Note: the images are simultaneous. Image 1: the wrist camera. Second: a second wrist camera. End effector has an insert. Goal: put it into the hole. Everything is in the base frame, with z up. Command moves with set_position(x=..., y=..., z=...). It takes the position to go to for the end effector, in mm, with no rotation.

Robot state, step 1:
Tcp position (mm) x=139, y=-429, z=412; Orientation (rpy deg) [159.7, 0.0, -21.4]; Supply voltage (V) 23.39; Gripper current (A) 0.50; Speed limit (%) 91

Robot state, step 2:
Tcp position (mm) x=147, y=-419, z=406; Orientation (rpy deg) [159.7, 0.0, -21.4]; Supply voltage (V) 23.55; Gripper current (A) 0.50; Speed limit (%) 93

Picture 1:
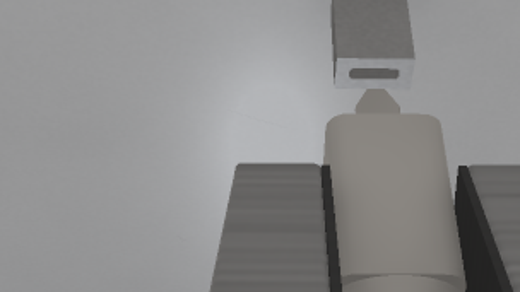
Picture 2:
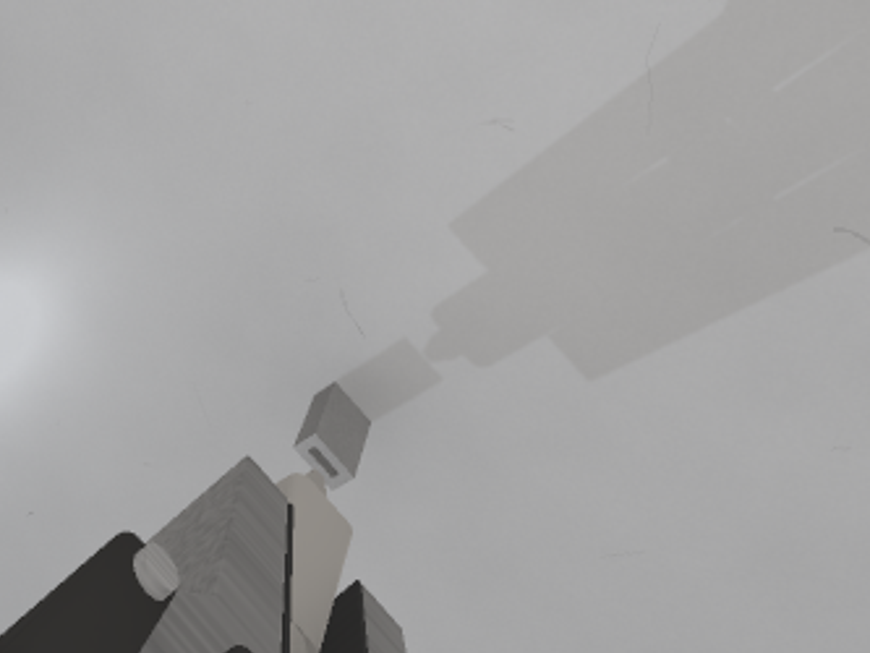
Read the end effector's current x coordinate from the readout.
147

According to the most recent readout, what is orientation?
[159.7, 0.0, -21.4]

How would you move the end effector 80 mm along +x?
set_position(x=227, y=-419, z=406)

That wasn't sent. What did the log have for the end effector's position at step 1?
x=139, y=-429, z=412

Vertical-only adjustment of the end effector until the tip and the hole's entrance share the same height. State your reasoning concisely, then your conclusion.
Now at x=147, y=-419, z=406
Move by x=0, y=0, z=-3
x: 147 + 0 = 147
y: -419 + 0 = -419
z: 406 - 3 = 403
Final answer: set_position(x=147, y=-419, z=403)
